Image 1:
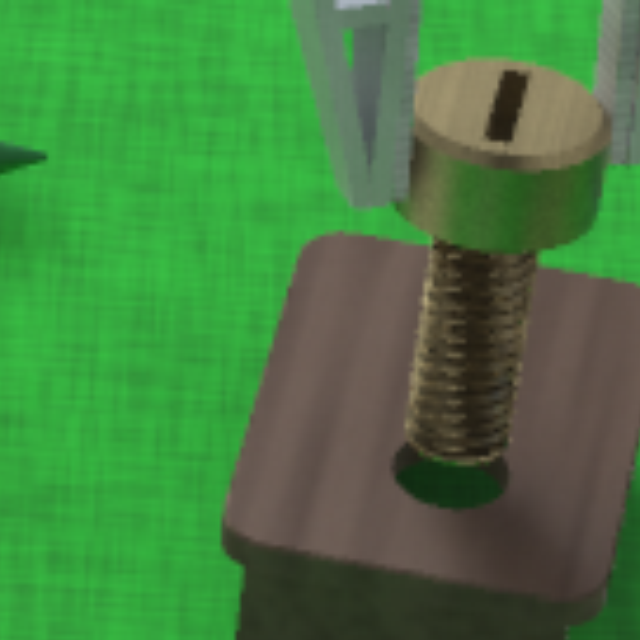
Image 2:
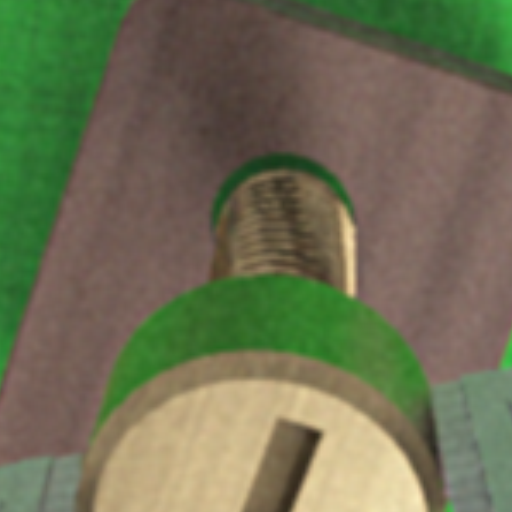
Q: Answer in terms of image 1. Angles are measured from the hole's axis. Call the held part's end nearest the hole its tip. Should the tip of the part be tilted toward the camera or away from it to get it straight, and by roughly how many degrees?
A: Away from the camera, 7°

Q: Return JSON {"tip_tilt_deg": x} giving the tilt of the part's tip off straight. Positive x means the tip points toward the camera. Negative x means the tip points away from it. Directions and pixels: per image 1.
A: {"tip_tilt_deg": 7}

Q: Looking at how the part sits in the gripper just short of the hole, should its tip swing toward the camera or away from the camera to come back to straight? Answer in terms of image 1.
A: Its tip should swing 7° away from the camera.

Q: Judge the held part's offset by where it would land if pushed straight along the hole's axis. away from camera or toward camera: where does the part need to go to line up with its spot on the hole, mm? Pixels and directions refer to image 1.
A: away from camera, 1 mm
